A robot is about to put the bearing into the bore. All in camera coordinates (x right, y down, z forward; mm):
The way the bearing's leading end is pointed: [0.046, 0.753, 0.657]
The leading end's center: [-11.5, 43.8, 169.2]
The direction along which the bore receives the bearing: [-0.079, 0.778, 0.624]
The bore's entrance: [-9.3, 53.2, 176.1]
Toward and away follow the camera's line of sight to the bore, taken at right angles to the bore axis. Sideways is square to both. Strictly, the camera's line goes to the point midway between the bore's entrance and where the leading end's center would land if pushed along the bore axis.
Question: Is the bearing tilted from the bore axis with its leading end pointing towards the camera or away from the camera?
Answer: away

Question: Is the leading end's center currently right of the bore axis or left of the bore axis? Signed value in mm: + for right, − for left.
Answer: -3.1

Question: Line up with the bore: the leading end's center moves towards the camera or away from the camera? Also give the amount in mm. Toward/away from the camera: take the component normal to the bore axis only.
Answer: 0.6 mm towards

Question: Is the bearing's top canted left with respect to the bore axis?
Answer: yes
